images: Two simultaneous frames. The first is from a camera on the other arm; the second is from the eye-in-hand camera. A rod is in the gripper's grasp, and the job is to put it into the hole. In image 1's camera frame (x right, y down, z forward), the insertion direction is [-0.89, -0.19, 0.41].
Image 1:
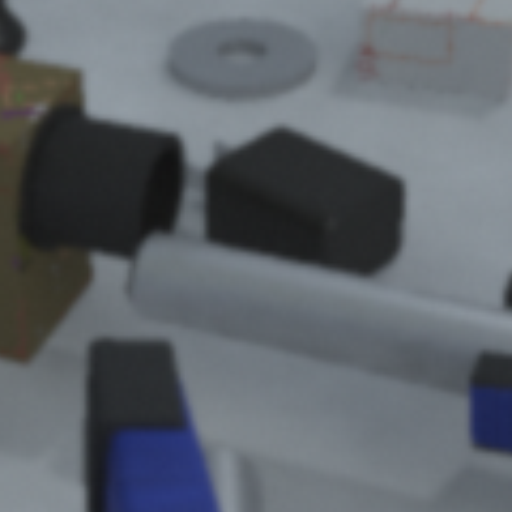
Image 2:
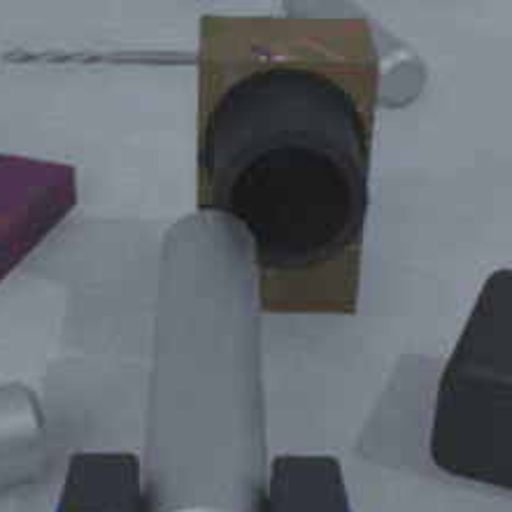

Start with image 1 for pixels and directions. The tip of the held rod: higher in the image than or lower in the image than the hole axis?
lower
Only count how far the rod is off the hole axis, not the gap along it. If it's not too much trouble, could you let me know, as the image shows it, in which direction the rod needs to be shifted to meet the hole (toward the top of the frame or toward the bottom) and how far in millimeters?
Toward the top of the frame, 15.8 mm
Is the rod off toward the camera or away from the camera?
toward the camera
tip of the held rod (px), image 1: (139, 272)
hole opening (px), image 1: (161, 199)
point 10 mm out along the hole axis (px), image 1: (206, 208)
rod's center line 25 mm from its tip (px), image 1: (256, 299)
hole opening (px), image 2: (290, 202)
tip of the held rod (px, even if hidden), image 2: (209, 247)
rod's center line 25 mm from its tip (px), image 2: (207, 320)
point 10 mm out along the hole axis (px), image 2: (293, 228)
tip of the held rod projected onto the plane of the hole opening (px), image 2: (209, 244)
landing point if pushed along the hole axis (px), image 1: (134, 271)
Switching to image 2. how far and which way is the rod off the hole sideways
15.2 mm left
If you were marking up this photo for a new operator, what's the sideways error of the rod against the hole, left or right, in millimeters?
Left, 15.2 mm
